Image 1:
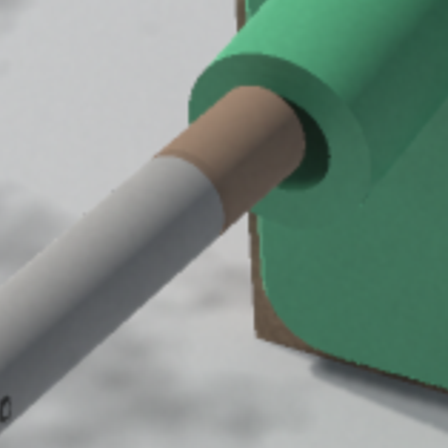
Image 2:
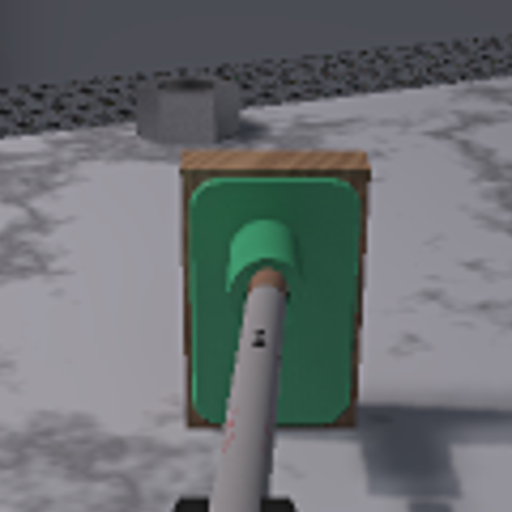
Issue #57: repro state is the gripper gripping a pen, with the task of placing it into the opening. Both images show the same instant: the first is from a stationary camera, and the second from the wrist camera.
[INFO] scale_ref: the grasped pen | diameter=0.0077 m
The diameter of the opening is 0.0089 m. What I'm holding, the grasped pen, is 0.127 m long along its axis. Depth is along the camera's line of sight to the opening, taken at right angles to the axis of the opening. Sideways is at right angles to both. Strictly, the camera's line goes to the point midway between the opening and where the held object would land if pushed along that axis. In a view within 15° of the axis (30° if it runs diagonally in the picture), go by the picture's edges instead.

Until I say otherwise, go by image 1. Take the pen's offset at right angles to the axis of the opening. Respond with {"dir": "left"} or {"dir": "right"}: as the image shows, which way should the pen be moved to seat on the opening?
{"dir": "right"}
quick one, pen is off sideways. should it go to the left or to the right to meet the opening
to the right
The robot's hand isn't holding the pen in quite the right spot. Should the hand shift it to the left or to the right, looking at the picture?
It should shift it to the right.
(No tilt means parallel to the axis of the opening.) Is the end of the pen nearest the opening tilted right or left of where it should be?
right
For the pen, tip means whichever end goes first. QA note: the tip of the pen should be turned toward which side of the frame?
Left
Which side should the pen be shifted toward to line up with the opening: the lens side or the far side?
the far side
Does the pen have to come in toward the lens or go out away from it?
out
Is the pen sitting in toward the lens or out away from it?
in
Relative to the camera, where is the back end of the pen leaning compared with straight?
Toward the camera
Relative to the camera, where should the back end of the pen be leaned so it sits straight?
Away from the camera
